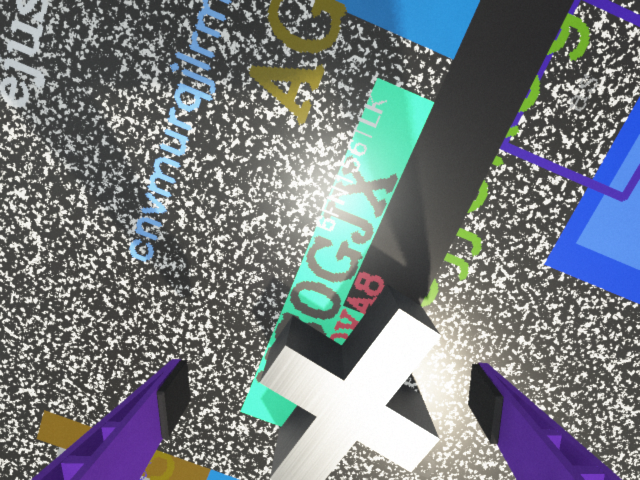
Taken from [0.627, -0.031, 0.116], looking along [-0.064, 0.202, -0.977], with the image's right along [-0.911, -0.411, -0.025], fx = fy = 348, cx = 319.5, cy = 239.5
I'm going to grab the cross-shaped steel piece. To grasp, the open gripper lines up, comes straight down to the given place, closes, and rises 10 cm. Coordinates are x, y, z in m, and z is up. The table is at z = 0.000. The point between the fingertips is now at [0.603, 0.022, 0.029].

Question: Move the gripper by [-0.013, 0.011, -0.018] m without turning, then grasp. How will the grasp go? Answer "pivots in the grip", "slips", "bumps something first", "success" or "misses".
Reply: success
